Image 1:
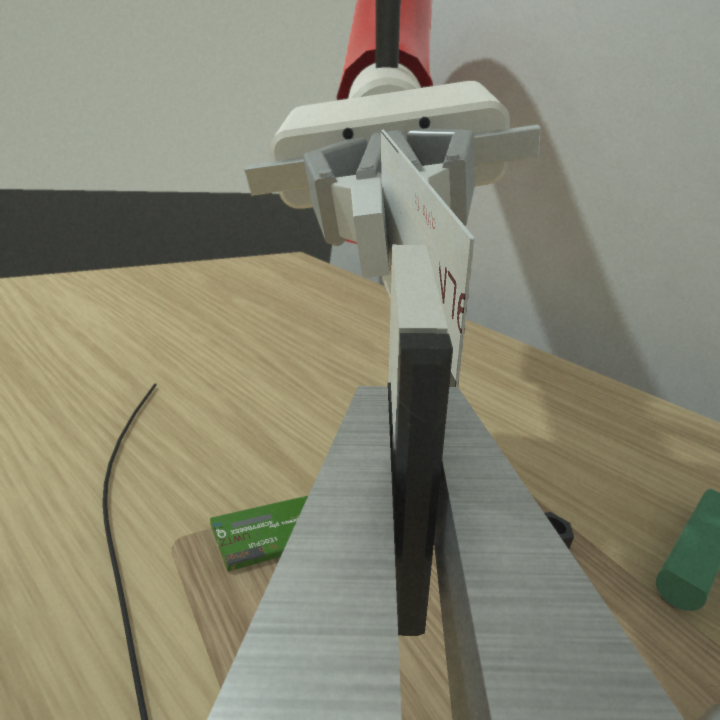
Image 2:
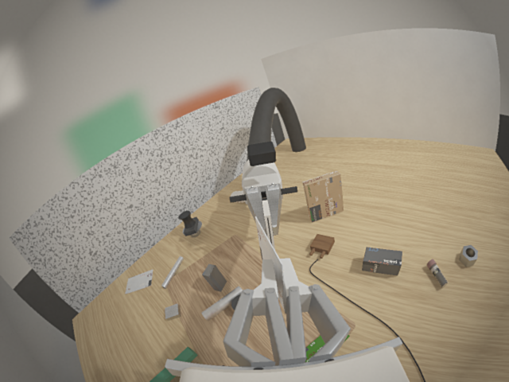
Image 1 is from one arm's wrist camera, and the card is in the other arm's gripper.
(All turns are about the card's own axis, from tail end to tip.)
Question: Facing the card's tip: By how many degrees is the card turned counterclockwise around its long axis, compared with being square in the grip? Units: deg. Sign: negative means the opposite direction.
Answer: -6
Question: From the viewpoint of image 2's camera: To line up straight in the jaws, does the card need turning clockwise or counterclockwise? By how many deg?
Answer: clockwise, 6°
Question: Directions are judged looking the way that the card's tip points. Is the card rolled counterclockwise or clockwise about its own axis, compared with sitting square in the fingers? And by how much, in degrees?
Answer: counterclockwise, 6°
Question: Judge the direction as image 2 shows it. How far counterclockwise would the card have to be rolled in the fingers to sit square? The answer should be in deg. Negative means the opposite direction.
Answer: -6
